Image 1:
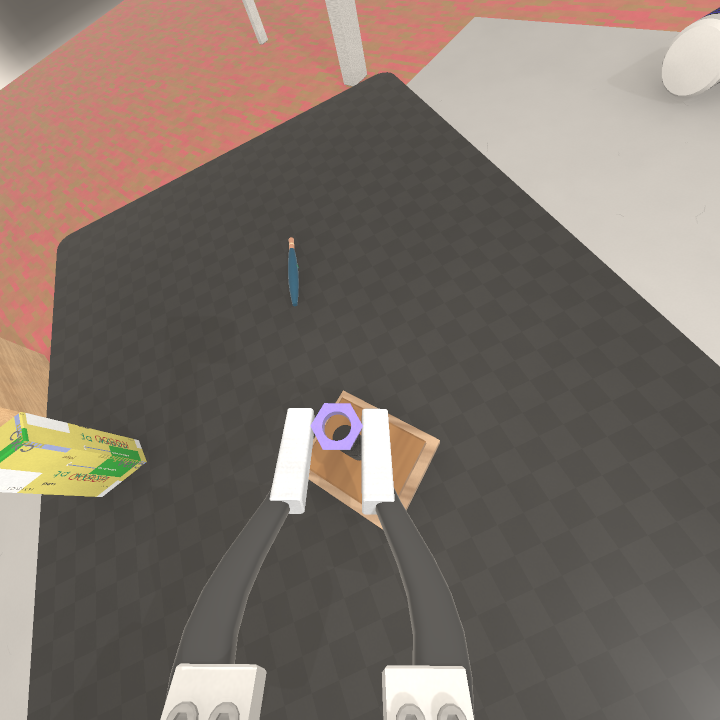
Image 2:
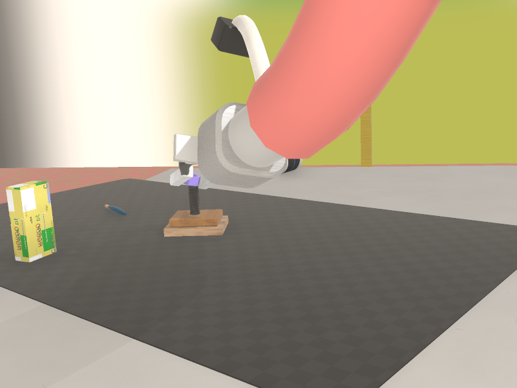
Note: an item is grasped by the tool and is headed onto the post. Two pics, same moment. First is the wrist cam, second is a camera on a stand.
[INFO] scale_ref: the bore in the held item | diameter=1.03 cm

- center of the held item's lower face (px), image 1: x=337, y=428
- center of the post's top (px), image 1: x=344, y=437
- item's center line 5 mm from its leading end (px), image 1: x=337, y=426
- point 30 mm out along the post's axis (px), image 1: x=317, y=416
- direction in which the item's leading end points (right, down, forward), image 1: [-0.01, 0.28, 0.96]
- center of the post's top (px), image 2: x=193, y=186
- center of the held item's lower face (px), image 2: x=189, y=183
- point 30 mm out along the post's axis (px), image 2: x=191, y=154
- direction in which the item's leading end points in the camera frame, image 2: [-0.22, 0.95, 0.22]
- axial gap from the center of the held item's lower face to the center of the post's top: 2 mm
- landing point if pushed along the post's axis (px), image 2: x=190, y=185
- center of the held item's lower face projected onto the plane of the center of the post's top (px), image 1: x=339, y=429

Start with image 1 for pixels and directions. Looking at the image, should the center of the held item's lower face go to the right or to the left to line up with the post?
right

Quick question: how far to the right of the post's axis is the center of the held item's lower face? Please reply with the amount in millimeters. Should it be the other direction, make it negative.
-2

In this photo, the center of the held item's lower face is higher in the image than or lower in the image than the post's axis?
higher

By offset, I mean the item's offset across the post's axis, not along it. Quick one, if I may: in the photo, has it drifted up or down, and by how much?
Up, 3 mm

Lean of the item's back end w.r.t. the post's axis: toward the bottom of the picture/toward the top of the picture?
down

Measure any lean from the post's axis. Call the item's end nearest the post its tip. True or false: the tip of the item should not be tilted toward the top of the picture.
True
